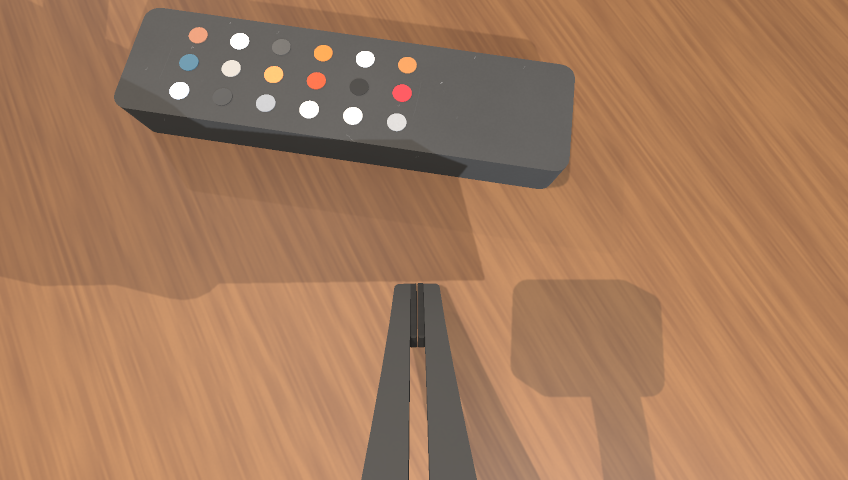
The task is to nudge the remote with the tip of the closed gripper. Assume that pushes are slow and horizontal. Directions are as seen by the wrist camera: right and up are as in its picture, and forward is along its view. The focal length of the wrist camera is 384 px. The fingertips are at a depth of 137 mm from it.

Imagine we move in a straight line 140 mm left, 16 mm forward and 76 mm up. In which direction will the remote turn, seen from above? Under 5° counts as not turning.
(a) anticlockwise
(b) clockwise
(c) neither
c
